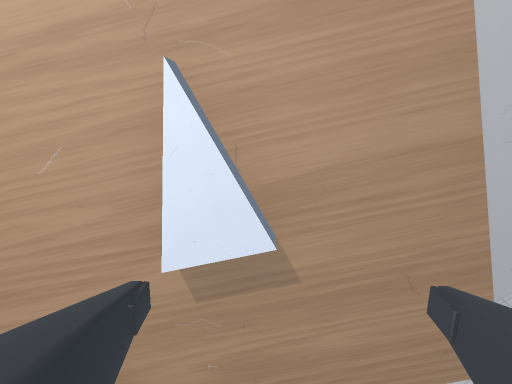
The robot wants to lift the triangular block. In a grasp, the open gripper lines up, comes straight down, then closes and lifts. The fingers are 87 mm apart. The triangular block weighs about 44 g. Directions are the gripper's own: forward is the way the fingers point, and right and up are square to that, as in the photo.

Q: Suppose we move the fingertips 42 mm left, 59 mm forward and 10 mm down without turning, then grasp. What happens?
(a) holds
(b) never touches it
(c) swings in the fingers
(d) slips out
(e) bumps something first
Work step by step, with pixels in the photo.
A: Open fingertips: (101, 247) and (280, 250)
Their height above the table: 12 mm
Way in: clear.
The fingers overlap it by 7 mm from their tips.
Width at the pads: 54 mm
Once gripped, the pads press on it head-on.
Weight: about 44 g
Center of mass: (205, 194), 28 mm horizontally from the middle of where it's gripped
The pads can hold that.
Answer: a

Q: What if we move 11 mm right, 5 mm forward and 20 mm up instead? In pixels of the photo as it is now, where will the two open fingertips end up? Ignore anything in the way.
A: (186, 230) and (464, 234)

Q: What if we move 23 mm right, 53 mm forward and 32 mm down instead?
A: (235, 297) and (415, 300)

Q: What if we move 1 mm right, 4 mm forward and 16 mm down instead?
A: (160, 330) and (420, 335)

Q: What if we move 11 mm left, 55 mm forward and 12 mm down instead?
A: (163, 255) and (347, 258)

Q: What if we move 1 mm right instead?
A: (153, 294) and (431, 299)

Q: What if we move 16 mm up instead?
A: (147, 246) and (434, 250)

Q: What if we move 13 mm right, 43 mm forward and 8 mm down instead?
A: (211, 259) and (410, 263)
